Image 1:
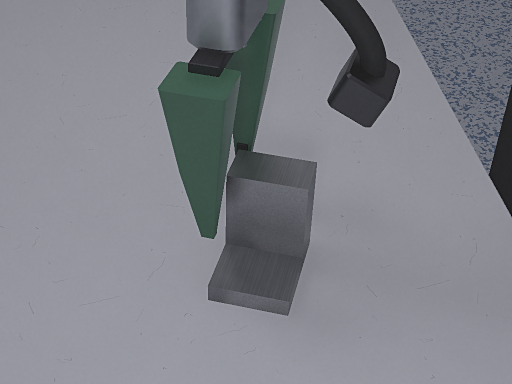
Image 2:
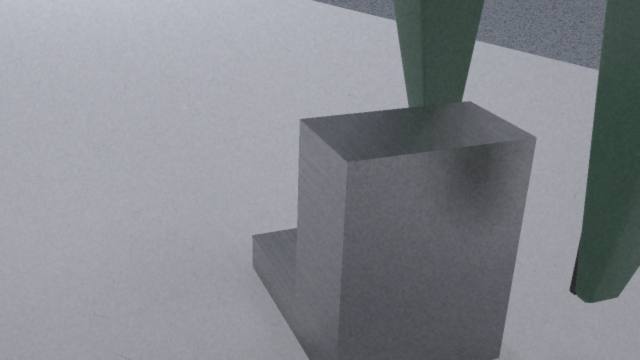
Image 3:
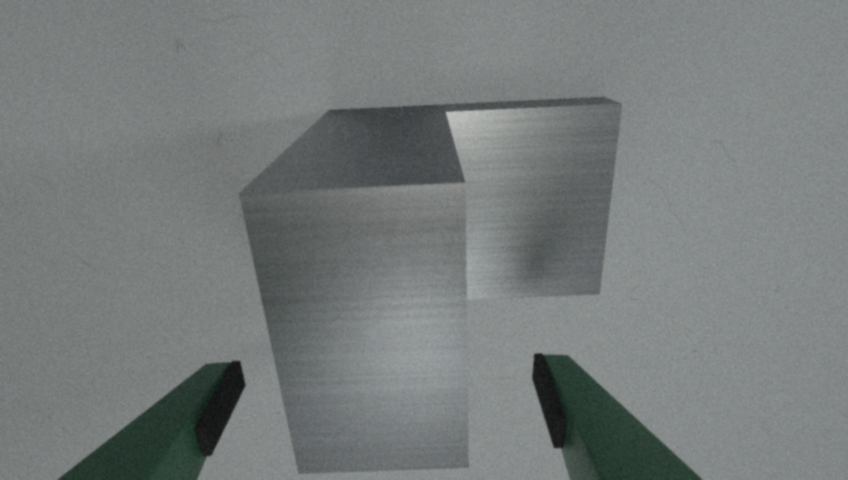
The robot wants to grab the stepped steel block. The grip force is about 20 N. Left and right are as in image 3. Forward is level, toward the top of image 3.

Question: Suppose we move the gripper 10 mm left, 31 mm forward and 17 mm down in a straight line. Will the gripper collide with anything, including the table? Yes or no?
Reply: No
